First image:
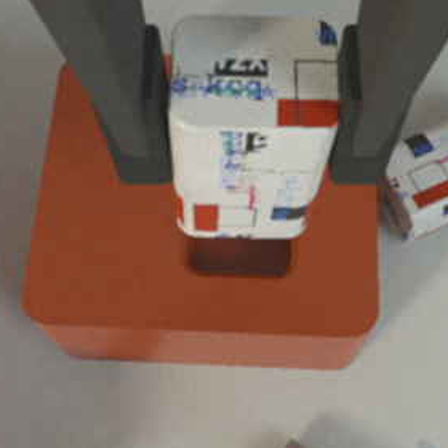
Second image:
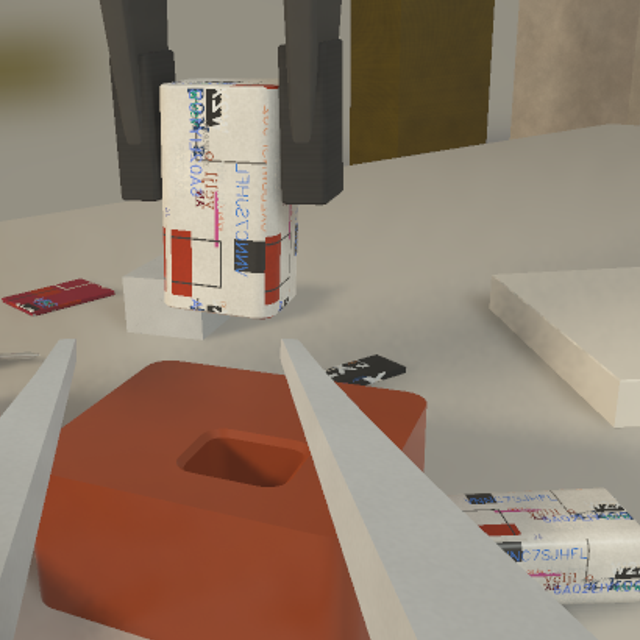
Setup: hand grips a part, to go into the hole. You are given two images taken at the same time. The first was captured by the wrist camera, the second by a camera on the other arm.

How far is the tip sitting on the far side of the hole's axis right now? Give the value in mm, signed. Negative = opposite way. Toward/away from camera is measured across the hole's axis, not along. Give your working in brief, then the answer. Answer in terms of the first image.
The first image: tip at (242, 189), hole at (239, 230)
The second image: tip at (230, 299), hole at (243, 455)
Let g be the gap along the axis, d the offset away from the first image's camera, and s the offset to the right in the first image
s ≈ 0.9 mm
In the first image it looks 9.5 mm out along the axis: 0.34 g + 0.94 d - 0.01 s = 9.5
In the second image it looks 39.9 mm out along the axis: 0.88 g + 0.44 d - 0.16 s = 39.9
Solving: g = 49.4 mm, d = -7.7 mm
=> -7.7
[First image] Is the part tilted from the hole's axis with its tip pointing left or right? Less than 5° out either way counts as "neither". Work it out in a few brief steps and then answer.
Tip at (242, 189)
50 mm back along its center line: (254, 81)
If it were straight, that would be at (239, 81)
The difference has a component of 14.1 px right
At about 5.57 px/mm, that's 14.1 / 5.57 = 2.5 mm
Its upper end leans asin(2.5 / 50) = 3° that way, so its tip points left
=> neither
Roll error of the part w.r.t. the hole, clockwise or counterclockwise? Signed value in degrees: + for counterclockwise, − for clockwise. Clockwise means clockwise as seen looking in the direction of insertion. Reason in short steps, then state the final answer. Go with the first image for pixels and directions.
Across its tip, its midline runs from (180, 188) to (303, 190)
Matched to the hole, that would run from (181, 186) to (303, 193)
So it's rolled about 2° counterclockwise
=> 2
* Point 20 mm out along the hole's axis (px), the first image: (239, 205)
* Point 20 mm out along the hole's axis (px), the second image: (241, 391)
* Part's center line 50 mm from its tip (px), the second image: (231, 99)
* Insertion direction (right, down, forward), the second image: [0.07, 0.94, 0.33]
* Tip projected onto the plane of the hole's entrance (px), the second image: (237, 469)
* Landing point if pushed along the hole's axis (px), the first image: (243, 256)
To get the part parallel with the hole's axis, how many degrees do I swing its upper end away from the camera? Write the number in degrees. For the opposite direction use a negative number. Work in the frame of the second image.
1
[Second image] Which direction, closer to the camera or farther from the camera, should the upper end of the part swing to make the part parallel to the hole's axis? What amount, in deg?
Farther, 1°
